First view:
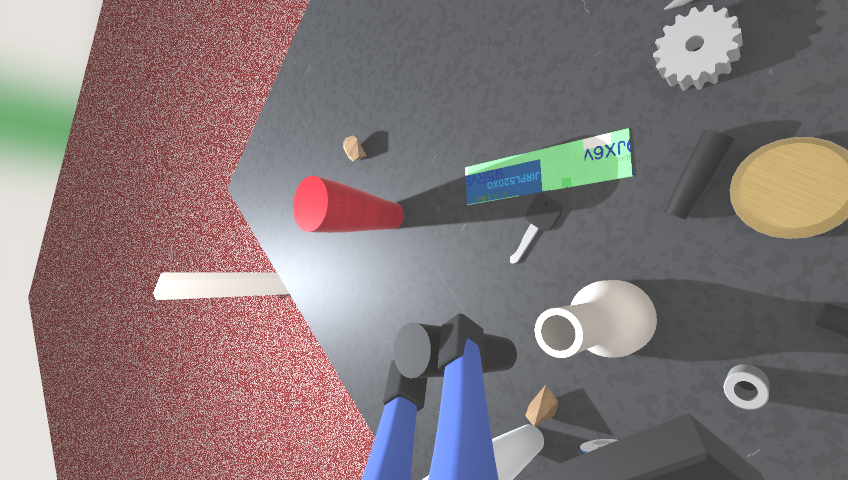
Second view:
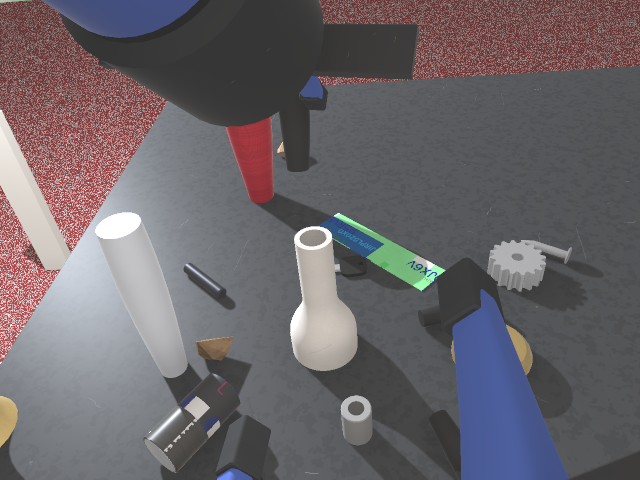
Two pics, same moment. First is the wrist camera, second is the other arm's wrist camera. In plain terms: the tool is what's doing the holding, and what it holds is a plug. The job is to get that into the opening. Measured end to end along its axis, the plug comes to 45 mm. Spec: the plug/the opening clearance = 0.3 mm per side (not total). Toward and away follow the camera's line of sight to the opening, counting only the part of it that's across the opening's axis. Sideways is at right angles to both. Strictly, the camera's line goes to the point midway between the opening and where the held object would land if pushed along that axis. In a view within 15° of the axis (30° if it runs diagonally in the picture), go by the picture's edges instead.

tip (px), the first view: (503, 353)
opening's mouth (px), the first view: (557, 332)
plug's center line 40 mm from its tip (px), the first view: (423, 350)
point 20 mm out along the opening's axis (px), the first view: (538, 338)
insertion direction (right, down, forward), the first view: [0.63, 0.05, 0.77]
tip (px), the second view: (298, 168)
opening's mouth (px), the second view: (313, 237)
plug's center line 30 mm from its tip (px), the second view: (294, 109)
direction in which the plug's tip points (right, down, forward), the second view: [0.05, 0.89, 0.46]
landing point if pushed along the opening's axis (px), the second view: (306, 238)
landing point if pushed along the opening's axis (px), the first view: (552, 338)
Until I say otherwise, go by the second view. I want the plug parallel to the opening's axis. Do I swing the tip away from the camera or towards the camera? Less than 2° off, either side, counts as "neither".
away
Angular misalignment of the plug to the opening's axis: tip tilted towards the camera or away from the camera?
towards
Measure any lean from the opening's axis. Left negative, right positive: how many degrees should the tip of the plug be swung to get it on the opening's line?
3°
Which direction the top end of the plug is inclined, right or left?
It is inclined to the right.
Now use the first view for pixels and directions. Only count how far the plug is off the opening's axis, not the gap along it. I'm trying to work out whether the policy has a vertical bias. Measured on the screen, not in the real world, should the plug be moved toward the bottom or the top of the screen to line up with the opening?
Top
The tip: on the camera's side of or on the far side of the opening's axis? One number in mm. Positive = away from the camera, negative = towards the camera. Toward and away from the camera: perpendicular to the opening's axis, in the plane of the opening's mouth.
3.1
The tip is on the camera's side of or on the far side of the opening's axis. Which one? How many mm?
far side, 3.1 mm
